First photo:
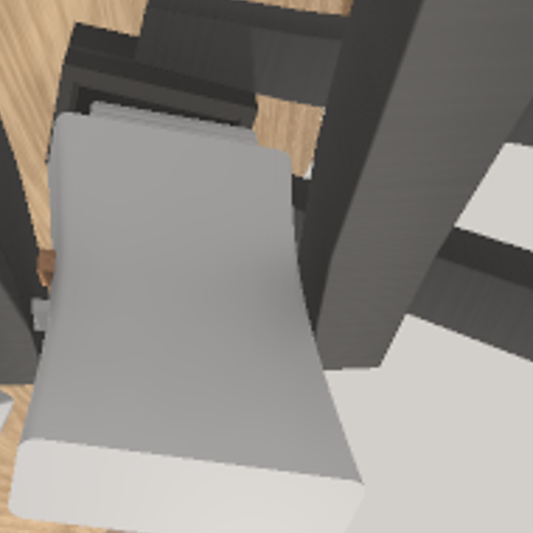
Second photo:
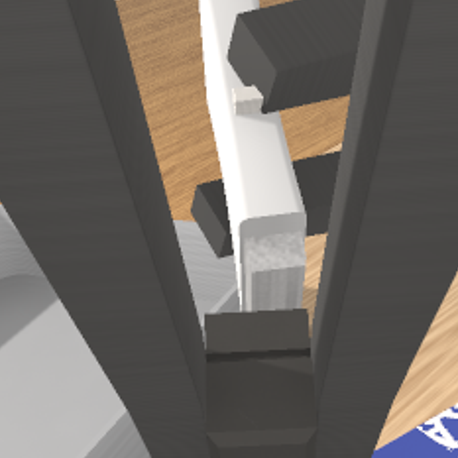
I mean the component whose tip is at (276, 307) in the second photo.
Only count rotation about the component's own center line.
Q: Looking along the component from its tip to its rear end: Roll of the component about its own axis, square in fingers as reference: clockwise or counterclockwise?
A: Counterclockwise

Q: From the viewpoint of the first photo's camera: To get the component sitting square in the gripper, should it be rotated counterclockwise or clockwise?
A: Counterclockwise

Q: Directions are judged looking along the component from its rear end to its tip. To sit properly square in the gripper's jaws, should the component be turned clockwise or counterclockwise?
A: Counterclockwise

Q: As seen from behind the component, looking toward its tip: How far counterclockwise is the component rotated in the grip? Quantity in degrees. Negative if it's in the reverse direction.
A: -15

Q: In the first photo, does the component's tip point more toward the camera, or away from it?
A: Away
